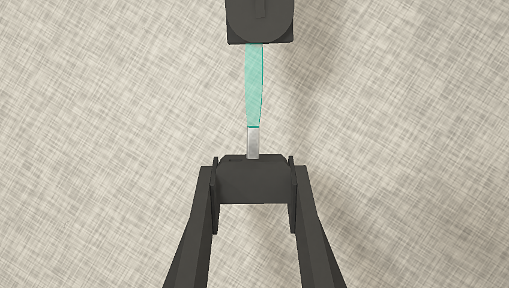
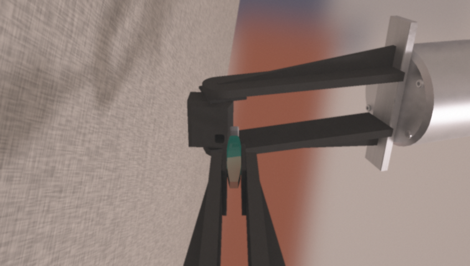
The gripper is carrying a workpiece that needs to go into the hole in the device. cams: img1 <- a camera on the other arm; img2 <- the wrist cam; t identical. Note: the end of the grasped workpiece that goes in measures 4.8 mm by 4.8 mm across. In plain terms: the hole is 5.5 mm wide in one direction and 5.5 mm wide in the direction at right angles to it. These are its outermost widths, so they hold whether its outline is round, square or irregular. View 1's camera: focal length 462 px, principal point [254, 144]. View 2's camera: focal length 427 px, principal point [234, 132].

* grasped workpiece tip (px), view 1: [252, 157]
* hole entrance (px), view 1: [235, 160]
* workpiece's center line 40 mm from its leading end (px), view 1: [253, 49]
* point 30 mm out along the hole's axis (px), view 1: [234, 83]
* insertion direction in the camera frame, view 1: [0.01, 0.99, 0.13]
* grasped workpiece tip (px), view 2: [234, 130]
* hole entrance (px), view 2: [219, 138]
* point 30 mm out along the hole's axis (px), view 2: [214, 166]
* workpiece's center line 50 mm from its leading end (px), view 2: [233, 178]
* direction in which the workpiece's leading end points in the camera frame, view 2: [0.00, -0.43, 0.90]
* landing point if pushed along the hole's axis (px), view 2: [234, 128]
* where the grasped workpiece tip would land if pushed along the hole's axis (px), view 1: [252, 163]

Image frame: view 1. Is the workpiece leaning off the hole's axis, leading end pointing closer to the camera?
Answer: no

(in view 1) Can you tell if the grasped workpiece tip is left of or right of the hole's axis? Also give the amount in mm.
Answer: right, 7 mm

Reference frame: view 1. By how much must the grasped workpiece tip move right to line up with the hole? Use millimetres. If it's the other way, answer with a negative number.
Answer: -7

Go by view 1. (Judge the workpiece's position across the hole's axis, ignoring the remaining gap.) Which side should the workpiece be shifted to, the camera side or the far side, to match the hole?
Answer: The far side, 8 mm.

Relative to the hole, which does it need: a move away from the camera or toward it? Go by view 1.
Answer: away

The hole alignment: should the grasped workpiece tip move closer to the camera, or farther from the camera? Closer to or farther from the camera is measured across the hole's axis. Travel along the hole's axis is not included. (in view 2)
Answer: farther

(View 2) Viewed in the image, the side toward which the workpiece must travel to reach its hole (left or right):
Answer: Left

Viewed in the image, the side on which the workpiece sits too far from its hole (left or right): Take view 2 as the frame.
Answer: Right
